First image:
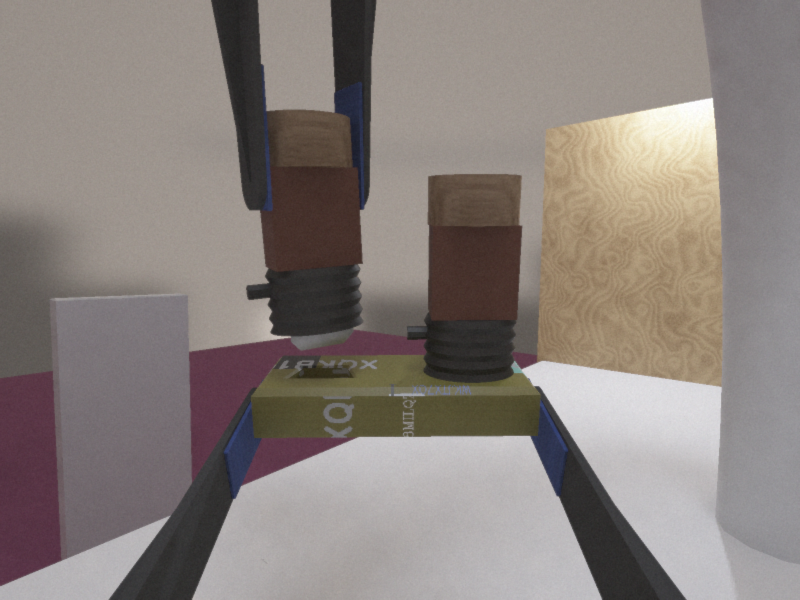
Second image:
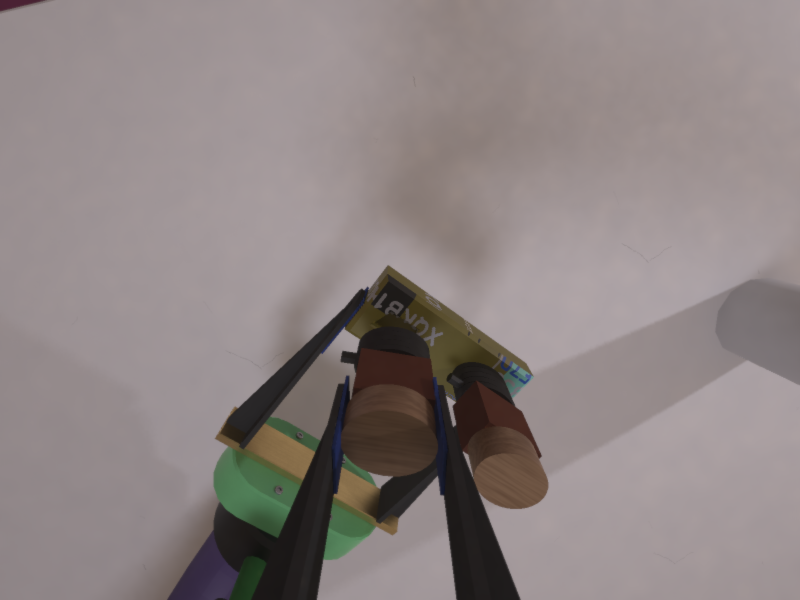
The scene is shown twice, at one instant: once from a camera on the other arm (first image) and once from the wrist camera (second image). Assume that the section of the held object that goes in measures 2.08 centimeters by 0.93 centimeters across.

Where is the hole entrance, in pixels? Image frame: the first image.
(323, 371)
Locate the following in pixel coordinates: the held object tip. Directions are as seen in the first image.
(319, 344)
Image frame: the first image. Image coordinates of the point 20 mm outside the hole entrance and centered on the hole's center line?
(320, 315)
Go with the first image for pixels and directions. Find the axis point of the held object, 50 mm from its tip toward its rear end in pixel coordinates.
(308, 189)
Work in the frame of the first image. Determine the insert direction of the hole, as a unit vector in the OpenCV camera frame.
[0.00, 0.98, 0.21]
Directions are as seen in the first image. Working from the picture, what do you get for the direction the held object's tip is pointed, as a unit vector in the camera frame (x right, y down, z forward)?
[0.04, 0.98, 0.19]
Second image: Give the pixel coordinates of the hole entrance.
(398, 329)
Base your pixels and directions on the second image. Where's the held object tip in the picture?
(394, 343)
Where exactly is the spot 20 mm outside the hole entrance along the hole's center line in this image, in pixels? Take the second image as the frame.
(398, 349)
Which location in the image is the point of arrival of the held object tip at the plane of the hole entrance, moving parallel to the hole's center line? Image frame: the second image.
(394, 333)
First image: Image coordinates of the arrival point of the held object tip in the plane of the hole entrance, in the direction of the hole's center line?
(321, 374)
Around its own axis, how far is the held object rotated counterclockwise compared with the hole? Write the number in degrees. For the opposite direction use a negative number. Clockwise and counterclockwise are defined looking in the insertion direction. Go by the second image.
27
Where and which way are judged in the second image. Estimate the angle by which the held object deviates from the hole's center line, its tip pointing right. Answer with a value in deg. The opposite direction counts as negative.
1
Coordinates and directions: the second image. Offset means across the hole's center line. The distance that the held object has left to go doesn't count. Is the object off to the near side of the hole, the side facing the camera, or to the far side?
far
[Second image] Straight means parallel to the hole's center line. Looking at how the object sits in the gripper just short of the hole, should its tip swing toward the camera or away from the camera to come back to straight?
Its tip should swing 2° toward the camera.
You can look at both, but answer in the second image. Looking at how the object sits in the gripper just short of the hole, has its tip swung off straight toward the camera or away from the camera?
Its tip has swung 2° away from the camera.
